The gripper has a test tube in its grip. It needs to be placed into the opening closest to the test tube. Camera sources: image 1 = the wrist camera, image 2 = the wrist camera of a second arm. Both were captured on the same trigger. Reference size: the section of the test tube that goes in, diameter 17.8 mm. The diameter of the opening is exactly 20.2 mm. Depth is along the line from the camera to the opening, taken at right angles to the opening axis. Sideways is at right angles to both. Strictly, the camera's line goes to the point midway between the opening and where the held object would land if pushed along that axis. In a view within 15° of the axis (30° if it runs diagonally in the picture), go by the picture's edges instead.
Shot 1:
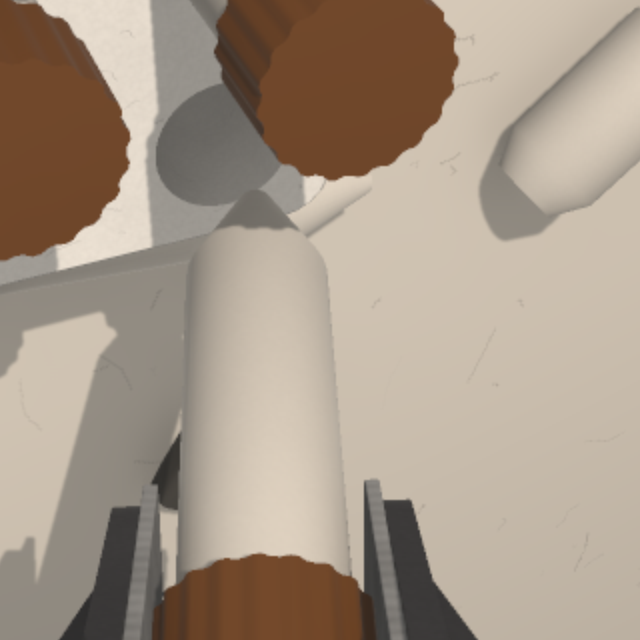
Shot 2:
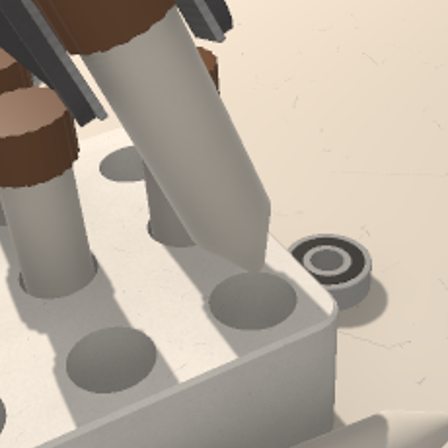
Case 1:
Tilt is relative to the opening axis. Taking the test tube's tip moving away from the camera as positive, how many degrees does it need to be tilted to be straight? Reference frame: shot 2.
-10.1°

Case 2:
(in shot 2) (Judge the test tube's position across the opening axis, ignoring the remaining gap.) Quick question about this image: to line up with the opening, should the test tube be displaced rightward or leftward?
It should be displaced leftward.

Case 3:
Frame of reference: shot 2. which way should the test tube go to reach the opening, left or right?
left

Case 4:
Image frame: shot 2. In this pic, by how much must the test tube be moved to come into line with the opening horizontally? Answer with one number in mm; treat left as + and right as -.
+1 mm

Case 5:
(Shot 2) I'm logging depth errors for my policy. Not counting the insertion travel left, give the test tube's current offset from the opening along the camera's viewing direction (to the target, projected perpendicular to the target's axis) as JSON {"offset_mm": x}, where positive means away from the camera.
{"offset_mm": -2}

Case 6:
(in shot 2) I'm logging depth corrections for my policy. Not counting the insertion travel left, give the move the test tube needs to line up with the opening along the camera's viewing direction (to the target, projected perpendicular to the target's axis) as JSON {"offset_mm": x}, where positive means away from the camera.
{"offset_mm": 2}

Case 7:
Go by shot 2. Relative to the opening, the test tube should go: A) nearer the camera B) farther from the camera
B

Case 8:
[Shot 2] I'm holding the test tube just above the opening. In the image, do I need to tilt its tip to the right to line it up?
No
